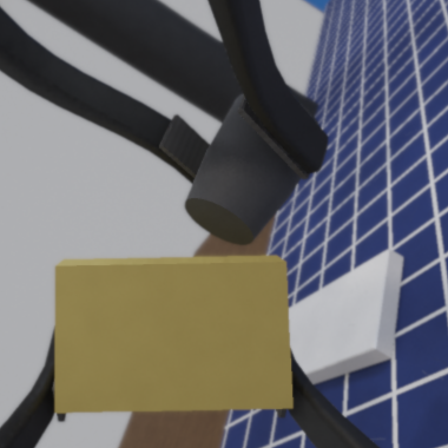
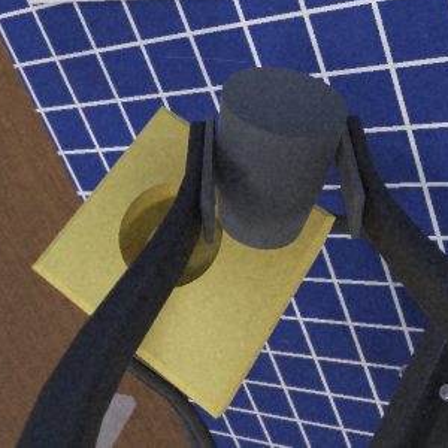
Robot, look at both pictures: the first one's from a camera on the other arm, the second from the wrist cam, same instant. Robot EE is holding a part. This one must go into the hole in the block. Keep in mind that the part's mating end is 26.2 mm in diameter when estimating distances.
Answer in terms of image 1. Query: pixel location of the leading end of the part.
[218, 222]
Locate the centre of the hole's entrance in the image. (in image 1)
[163, 266]
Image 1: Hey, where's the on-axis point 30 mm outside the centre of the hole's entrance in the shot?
[161, 169]
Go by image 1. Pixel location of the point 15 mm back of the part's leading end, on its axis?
[244, 178]
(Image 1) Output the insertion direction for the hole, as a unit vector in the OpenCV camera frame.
[0.02, 1.00, -0.09]
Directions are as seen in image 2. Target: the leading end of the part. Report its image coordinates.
[260, 216]
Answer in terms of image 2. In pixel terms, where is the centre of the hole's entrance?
[170, 232]
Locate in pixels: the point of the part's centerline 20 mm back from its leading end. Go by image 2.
[273, 150]
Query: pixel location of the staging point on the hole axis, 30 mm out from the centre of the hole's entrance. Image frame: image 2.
[152, 200]
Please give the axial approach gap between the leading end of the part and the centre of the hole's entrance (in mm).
10
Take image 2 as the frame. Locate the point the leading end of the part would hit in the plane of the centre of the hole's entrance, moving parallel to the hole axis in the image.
[260, 226]
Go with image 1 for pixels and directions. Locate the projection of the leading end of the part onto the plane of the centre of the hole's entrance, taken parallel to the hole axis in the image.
[219, 260]
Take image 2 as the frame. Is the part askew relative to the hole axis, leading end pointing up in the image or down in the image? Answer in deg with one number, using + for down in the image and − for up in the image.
32.4
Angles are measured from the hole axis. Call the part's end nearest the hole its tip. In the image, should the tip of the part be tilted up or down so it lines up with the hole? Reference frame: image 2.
up
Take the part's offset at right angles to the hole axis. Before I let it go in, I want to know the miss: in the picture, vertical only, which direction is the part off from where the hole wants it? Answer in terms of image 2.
Up
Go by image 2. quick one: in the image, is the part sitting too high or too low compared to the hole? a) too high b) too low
a
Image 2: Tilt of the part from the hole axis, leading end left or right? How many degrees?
9.6 deg left
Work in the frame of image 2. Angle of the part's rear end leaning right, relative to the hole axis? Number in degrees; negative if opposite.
9.6
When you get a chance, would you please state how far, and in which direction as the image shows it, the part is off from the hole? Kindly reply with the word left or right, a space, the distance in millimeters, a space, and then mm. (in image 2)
right 23 mm
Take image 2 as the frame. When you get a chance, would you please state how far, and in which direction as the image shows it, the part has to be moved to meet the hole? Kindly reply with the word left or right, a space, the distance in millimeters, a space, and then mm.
left 23 mm
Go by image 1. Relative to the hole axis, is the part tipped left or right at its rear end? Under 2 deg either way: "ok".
Right
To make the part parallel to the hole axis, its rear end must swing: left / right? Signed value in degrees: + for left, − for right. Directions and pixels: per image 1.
31.3
